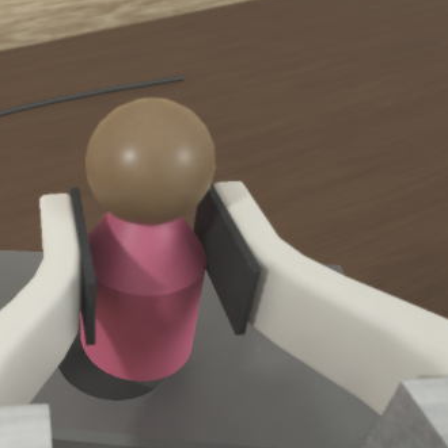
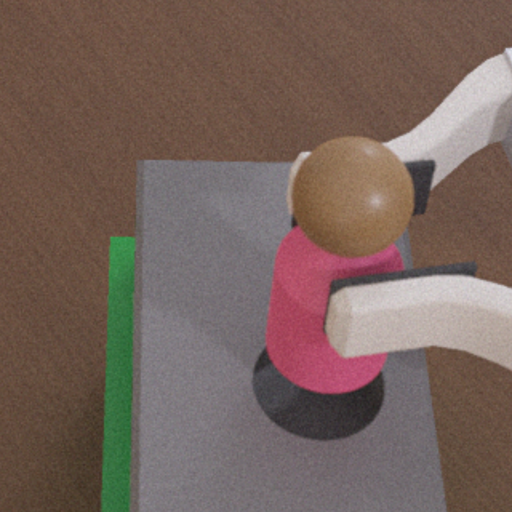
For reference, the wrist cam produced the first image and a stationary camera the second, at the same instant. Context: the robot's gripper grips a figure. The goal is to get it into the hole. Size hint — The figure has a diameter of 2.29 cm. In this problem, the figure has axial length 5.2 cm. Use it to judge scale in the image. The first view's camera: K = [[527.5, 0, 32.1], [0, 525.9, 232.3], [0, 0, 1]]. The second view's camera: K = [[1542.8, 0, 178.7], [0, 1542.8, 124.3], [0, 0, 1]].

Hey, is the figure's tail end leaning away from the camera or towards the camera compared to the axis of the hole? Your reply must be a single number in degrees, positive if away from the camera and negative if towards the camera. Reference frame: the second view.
0.0
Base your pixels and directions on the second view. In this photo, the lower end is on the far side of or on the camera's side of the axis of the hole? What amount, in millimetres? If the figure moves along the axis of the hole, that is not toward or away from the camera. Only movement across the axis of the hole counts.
Far side, 5 mm
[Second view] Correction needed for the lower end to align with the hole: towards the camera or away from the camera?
Towards
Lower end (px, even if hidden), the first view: (135, 337)
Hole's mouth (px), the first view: (112, 351)
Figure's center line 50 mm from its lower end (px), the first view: (152, 118)
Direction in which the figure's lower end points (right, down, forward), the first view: [0.06, 0.80, 0.60]
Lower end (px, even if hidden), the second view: (326, 343)
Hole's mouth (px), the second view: (318, 382)
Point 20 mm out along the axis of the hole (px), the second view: (329, 320)
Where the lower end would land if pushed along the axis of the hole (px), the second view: (322, 362)
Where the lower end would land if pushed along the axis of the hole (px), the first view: (133, 357)
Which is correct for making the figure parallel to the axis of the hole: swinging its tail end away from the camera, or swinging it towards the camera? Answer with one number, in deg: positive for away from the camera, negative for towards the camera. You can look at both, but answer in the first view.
0.0
